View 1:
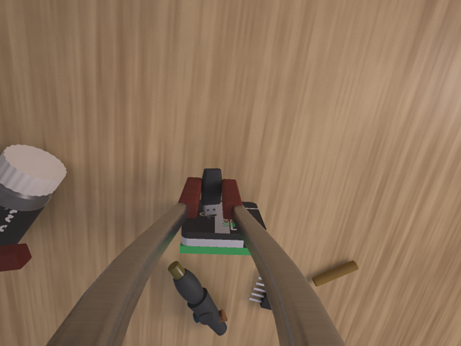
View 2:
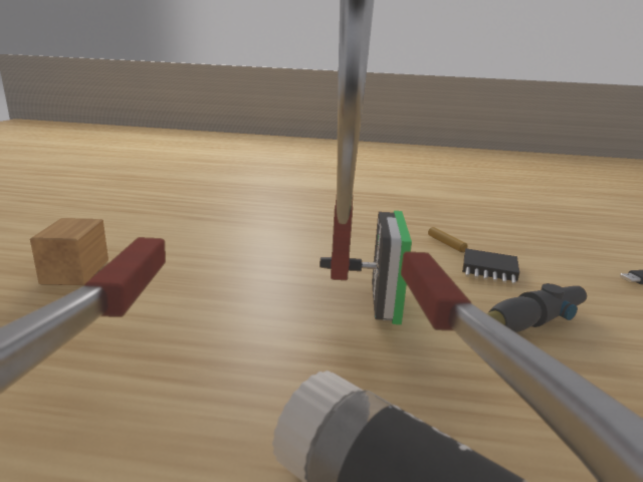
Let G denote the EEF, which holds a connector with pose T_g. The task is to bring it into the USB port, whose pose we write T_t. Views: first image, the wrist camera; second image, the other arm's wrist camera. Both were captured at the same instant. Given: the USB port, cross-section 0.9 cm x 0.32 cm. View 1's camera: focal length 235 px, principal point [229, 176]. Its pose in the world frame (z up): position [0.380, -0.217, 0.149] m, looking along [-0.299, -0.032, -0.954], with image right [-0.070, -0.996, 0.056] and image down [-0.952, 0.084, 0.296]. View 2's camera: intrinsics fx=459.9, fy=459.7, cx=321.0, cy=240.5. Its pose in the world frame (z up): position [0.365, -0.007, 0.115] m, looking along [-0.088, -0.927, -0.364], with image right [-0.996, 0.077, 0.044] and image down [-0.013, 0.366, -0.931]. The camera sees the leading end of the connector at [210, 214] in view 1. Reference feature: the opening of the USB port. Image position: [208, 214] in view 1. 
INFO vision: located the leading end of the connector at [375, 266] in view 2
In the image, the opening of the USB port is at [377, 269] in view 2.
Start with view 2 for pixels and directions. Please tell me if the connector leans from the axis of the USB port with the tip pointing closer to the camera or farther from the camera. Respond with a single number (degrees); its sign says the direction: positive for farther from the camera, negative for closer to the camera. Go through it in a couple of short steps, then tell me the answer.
If it were straight, the connector would be seen about 86° from end-on
It's seen about 86° from end-on
Its back end leans 86 - 86 = 0°
Answer: 0
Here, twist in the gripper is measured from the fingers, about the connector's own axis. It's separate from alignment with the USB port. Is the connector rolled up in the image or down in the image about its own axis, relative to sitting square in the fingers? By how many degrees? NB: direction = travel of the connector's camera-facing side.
Up, 16°
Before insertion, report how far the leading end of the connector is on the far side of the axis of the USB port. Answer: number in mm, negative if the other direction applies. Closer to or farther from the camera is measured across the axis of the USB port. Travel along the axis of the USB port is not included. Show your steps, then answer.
View 2: tip at [375, 266], USB port at [377, 269]
View 1: tip at [210, 214], USB port at [208, 214]
Let g be the gap along the axis, d the offset away from view 2's camera, and s the offset downward in view 2
s ≈ -1.6 mm
In view 2 it looks 0.9 mm out along the axis: 1.0 g + 0.08 d = 0.9
In view 1 it looks 0.9 mm across the axis (right is positive): 0.91 d - 0.4 s = 0.9
Solving: g = 0.9 mm, d = 0.3 mm
Answer: 0.3
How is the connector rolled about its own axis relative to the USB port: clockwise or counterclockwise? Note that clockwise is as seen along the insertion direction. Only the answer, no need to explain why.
Counterclockwise
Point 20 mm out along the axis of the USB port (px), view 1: [210, 182]
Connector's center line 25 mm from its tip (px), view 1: [212, 173]
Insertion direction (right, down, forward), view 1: [-0.07, 0.95, 0.29]
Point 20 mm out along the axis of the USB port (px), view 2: [336, 266]
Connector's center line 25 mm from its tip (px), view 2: [324, 262]
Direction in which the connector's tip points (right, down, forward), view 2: [1.00, 0.07, -0.05]
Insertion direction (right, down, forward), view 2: [1.00, 0.07, -0.05]
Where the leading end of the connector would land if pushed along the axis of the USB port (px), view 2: [377, 266]
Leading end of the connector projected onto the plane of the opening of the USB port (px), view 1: [210, 215]
